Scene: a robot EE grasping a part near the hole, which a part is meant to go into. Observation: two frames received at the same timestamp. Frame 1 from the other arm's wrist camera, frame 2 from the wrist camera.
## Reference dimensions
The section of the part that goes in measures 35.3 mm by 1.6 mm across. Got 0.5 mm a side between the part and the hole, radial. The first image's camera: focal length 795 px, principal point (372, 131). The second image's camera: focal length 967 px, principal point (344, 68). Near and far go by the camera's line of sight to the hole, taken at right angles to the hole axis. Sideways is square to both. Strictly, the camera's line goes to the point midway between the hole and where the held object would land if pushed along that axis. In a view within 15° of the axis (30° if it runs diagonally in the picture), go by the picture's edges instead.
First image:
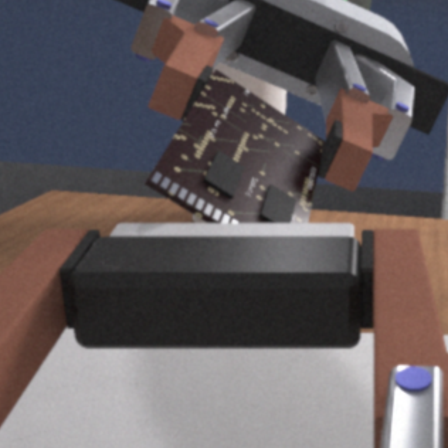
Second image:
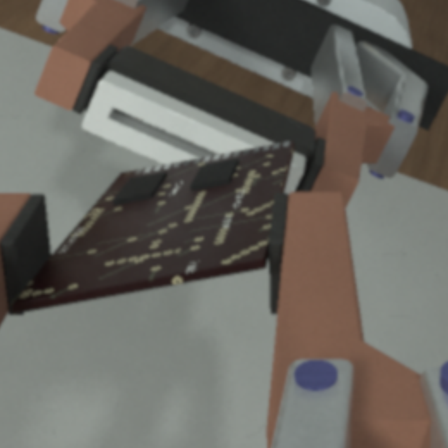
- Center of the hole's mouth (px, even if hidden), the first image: (237, 250)
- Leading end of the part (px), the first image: (222, 229)
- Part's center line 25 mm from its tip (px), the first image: (244, 171)
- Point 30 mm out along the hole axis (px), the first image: (258, 189)
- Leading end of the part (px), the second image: (207, 160)
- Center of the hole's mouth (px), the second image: (192, 149)
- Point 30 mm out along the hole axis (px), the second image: (162, 210)
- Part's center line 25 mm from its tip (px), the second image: (186, 199)
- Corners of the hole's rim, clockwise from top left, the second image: (112, 108), (275, 179), (270, 189), (108, 118)
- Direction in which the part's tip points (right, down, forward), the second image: [0.01, -0.18, 0.98]
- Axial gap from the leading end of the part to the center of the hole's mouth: 0.0057 m
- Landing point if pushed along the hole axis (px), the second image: (212, 149)
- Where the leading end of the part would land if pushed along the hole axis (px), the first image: (217, 242)

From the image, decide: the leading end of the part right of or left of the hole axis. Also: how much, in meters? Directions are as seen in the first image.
0.0041 m left

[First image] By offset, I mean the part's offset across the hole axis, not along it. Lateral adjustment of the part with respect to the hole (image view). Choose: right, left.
Right

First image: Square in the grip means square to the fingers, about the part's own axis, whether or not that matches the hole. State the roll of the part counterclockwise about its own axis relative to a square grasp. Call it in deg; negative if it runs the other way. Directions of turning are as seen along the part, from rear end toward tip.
+11

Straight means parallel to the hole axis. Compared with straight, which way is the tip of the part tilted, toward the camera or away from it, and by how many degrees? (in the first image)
Away from the camera, 6°

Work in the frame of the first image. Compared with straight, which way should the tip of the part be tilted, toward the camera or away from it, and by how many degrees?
Toward the camera, 6°

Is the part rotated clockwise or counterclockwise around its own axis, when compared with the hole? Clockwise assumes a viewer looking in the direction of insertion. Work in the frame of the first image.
Counterclockwise

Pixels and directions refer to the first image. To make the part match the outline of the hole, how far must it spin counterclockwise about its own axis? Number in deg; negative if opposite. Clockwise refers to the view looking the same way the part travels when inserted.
-36

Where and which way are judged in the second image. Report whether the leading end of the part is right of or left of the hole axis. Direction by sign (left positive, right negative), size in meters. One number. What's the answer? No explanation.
-0.0037

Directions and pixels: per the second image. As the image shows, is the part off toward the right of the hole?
Yes

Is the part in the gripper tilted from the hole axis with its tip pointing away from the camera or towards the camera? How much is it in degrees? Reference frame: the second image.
6 degrees away

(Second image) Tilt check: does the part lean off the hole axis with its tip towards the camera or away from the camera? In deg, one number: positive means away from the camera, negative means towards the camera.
+6
